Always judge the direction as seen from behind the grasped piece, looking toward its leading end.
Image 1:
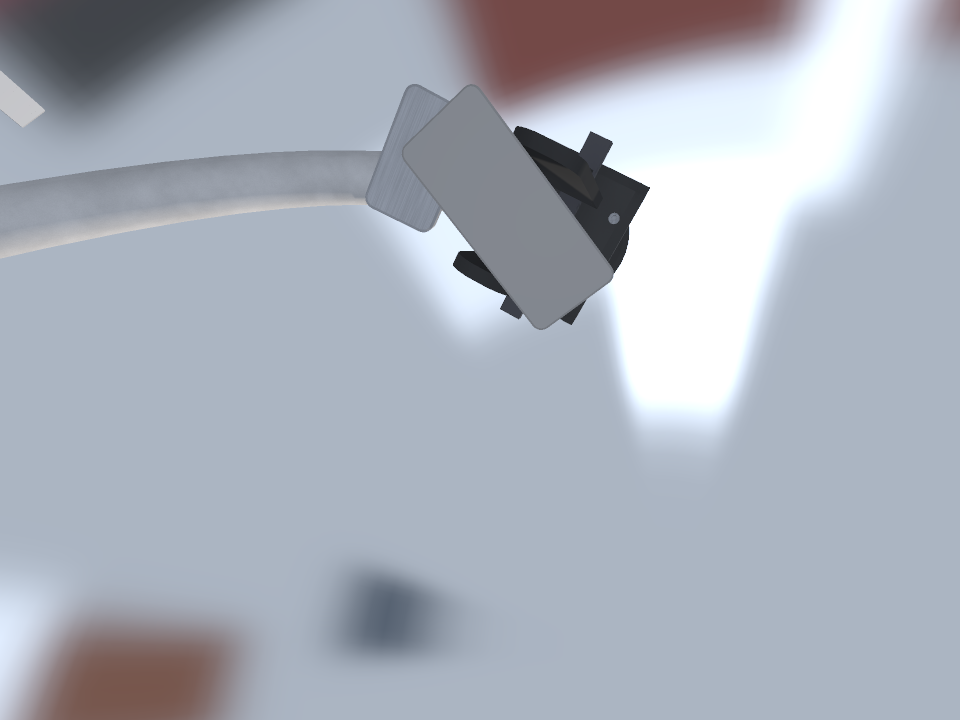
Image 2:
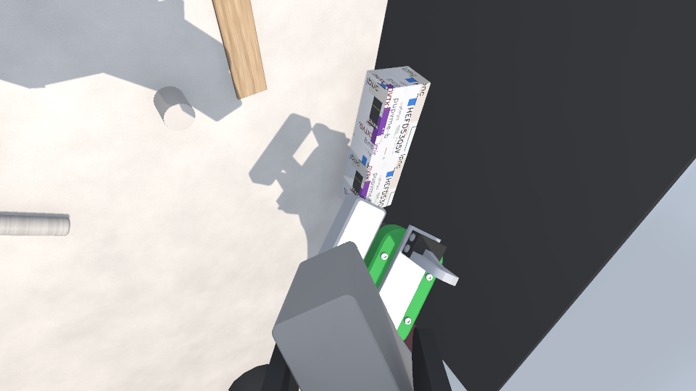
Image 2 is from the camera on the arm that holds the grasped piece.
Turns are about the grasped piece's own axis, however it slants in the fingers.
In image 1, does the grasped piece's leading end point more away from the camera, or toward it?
Toward

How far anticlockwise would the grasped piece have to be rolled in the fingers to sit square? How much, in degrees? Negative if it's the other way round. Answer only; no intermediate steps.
-25

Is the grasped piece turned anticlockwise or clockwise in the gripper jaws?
Anticlockwise
